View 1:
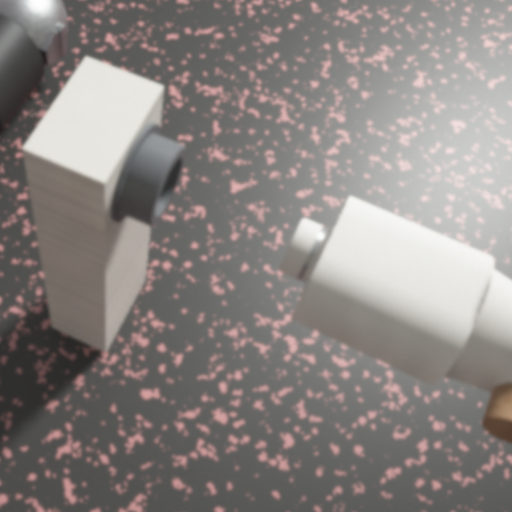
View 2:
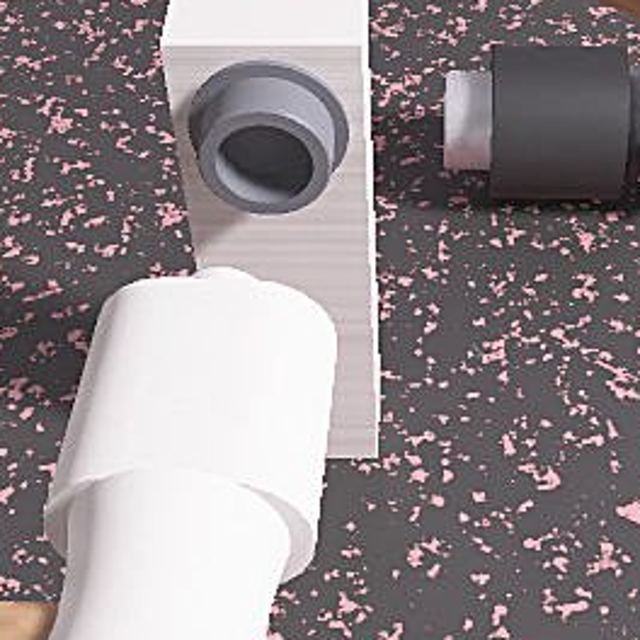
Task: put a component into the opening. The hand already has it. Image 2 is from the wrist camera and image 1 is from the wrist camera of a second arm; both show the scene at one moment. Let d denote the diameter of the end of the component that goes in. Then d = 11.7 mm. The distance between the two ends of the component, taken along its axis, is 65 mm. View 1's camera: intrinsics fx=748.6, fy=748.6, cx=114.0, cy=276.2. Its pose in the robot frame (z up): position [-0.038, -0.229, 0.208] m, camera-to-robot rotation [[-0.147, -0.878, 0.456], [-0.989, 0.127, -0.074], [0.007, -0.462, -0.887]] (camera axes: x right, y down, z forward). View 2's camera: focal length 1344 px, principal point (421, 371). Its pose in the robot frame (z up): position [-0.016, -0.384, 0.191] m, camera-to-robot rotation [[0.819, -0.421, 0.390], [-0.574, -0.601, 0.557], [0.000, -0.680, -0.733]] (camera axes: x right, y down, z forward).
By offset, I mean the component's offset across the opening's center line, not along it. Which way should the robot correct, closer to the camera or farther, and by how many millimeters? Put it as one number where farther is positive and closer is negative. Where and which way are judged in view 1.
+2 mm
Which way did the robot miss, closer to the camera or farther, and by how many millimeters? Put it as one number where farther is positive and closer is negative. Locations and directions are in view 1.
-2 mm
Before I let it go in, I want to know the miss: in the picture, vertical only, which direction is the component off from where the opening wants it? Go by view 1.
Down
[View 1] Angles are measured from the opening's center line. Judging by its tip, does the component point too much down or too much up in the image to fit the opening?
up
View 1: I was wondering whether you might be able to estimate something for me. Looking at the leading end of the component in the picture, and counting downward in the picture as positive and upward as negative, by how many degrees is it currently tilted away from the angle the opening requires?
-2°
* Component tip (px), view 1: (290, 244)
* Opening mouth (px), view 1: (169, 187)
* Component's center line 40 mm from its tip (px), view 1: (487, 332)
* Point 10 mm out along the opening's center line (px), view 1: (213, 205)
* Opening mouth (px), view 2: (264, 165)
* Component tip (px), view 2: (225, 301)
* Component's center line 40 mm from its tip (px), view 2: (171, 579)
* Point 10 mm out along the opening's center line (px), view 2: (258, 213)
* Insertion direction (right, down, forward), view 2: [0.00, -0.73, 0.68]
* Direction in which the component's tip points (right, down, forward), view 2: [0.04, -0.73, 0.68]
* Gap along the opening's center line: 28 mm
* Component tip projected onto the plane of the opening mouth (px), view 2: (245, 157)
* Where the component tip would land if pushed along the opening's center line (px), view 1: (164, 192)
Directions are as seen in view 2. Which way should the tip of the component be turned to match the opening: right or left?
Left
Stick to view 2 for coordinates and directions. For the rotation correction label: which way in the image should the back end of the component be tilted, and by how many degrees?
Right, 2°
